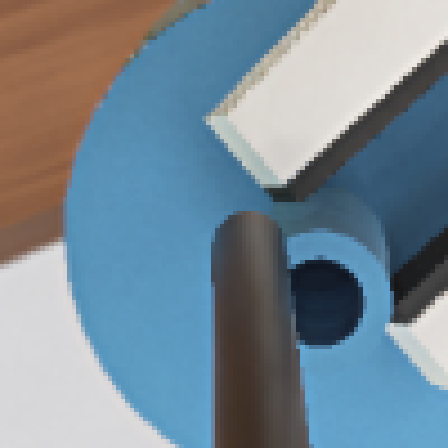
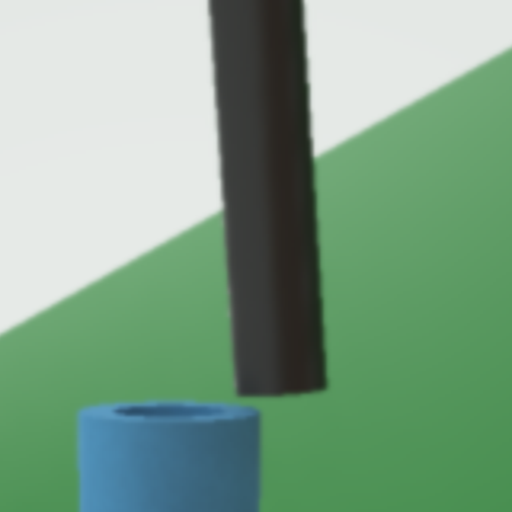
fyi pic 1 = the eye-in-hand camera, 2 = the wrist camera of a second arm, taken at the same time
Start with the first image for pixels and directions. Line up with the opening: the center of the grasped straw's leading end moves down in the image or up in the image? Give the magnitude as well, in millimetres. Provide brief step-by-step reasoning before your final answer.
Tip at (248, 247), opening at (319, 303)
Gap along the axis ≈ 1.3 mm
Pushed straight in, it lands at (249, 245)
Its miss has a component of 57.9 px up in the image
Scale that way ≈ 10.77 px/mm
Offset = 57.9 / 10.77 = 5.4 mm
So: 5.4 mm down
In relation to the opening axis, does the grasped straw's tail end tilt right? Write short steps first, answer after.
Tip at (248, 247)
50 mm back along its center line: (258, 391)
If it were straight, that would be at (230, 351)
The difference has a component of 27.4 px right
At about 13.24 px/mm, that's 27.4 / 13.24 = 2.1 mm
Its tail end leans asin(2.1 / 50) = 2° that way, so its tip points left
So: yes
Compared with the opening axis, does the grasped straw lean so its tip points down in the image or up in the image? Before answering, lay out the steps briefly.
Tip at (248, 247)
50 mm back along its center line: (258, 391)
If it were straight, that would be at (230, 351)
The difference has a component of 40.0 px down in the image
At about 13.03 px/mm, that's 40.0 / 13.03 = 3.1 mm
Its tail end leans asin(3.1 / 50) = 4° that way, so its tip points up in the image
So: up
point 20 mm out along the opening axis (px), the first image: (318, 343)
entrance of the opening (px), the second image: (169, 411)
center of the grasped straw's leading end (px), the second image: (281, 391)
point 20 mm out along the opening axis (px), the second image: (168, 131)
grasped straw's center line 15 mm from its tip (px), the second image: (268, 185)
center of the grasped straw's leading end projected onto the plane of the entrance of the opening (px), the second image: (281, 409)
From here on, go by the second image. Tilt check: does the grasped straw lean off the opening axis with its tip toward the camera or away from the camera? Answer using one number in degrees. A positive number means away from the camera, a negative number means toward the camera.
0
